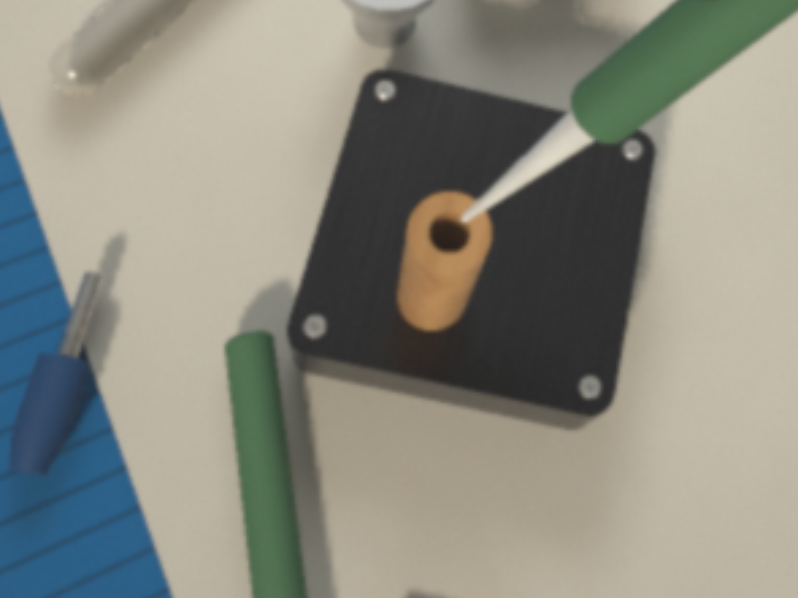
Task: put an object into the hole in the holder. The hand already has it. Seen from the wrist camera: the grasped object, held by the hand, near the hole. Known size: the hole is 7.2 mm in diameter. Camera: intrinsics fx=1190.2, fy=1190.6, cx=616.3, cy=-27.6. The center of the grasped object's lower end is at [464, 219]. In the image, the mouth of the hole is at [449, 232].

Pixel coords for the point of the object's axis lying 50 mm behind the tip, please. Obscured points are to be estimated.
[618, 97]
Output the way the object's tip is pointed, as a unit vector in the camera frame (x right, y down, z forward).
[-0.51, 0.48, 0.72]
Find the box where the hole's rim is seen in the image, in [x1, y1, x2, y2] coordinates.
[428, 212, 470, 253]
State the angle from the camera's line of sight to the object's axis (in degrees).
31°
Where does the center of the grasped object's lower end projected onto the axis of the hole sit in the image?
[453, 219]
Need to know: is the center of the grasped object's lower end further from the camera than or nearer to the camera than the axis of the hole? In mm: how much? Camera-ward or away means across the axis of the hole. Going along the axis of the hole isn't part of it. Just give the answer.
further, 0.6 mm
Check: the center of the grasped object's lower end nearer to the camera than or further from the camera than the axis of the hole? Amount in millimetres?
further, 0.6 mm
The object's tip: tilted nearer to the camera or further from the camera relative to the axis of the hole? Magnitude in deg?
nearer, 9°
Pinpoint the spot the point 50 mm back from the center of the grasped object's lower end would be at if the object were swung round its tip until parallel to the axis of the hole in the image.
[496, 111]
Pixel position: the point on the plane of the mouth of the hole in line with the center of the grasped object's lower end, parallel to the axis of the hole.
[460, 231]
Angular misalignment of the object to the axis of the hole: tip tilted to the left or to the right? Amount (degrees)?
left, 18°
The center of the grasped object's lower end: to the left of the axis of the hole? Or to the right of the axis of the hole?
right
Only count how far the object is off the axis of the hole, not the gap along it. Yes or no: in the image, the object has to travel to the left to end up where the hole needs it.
Yes
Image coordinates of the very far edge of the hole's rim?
[455, 212]
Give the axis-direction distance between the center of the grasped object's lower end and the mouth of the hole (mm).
7.9 mm
